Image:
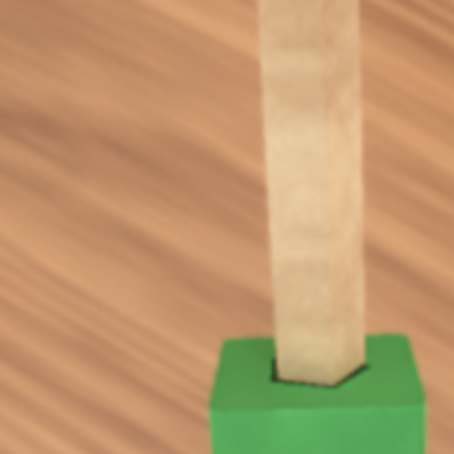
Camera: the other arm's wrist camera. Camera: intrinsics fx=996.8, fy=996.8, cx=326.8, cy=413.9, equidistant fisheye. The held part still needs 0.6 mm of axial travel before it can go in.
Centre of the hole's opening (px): (316, 368)
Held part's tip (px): (317, 363)
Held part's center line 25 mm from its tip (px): (305, 41)
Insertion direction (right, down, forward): [0.02, 0.91, 0.41]
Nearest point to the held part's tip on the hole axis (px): (316, 361)
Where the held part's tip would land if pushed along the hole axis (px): (317, 370)

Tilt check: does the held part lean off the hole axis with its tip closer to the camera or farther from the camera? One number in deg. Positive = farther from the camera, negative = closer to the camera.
7

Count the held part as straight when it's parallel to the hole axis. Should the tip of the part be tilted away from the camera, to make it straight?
No
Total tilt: 7°
